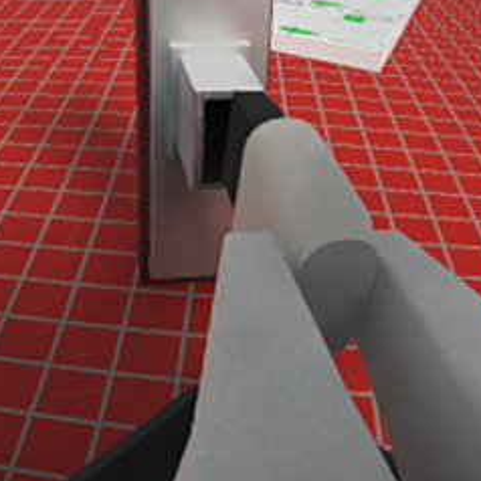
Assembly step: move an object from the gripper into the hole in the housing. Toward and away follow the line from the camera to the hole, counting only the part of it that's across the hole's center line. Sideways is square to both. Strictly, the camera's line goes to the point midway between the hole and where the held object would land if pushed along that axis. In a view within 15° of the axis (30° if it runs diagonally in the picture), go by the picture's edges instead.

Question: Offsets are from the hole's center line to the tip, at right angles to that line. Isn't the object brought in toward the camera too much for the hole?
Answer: Yes
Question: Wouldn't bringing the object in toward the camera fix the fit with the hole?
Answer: No
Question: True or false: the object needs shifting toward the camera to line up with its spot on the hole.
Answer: False
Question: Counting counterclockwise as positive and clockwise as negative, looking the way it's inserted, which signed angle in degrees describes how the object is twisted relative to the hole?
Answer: -3°
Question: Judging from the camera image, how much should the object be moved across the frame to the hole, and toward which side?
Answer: 4.7 mm toward the left
